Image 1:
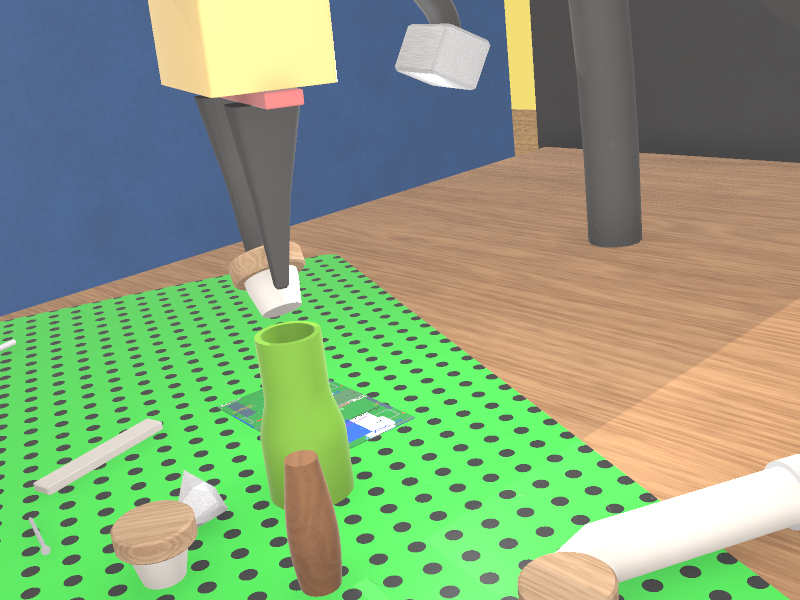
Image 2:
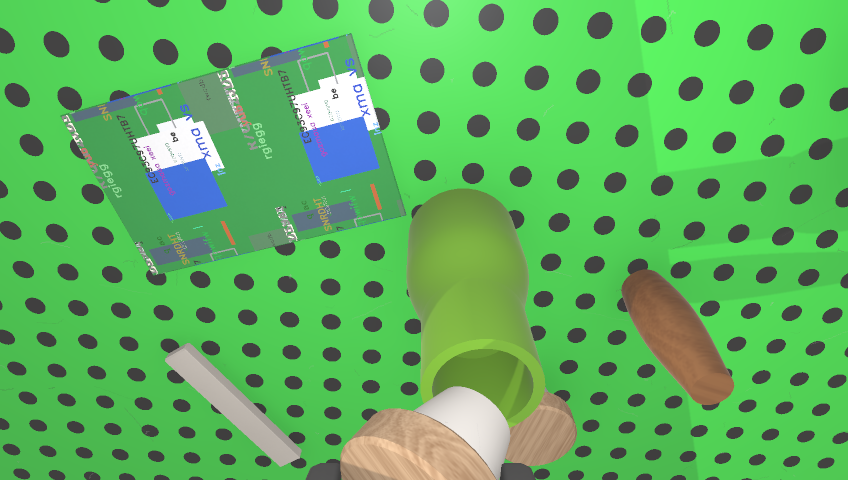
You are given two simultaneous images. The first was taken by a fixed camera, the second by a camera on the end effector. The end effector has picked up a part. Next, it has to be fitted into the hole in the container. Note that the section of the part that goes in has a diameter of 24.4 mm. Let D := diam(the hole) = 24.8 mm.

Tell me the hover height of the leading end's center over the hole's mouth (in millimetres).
10.1 mm

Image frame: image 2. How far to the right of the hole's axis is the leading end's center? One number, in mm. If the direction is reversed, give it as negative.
-3.2

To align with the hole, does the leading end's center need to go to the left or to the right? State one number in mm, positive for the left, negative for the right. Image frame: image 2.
-3.2

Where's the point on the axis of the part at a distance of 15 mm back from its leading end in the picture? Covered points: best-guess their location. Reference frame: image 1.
(271, 279)

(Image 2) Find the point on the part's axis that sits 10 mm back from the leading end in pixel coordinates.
(450, 451)

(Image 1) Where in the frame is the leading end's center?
(282, 310)

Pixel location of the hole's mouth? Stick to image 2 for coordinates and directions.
(482, 388)

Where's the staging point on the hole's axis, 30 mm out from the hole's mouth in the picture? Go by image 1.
(277, 270)

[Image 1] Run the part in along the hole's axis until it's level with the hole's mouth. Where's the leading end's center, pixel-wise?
(285, 330)

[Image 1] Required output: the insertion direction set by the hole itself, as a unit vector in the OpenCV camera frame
[0.11, 0.94, 0.32]

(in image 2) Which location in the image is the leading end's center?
(473, 420)

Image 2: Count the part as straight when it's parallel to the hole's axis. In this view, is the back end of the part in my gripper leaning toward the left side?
Yes

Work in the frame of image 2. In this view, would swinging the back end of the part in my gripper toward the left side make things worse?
Yes

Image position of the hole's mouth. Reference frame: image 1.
(287, 332)

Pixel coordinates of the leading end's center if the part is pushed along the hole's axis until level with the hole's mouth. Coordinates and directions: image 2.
(469, 388)

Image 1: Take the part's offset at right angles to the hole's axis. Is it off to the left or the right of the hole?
left

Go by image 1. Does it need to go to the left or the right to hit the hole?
right

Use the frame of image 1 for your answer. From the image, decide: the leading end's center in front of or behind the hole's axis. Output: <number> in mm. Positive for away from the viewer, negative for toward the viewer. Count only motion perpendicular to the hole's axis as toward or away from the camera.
3.1
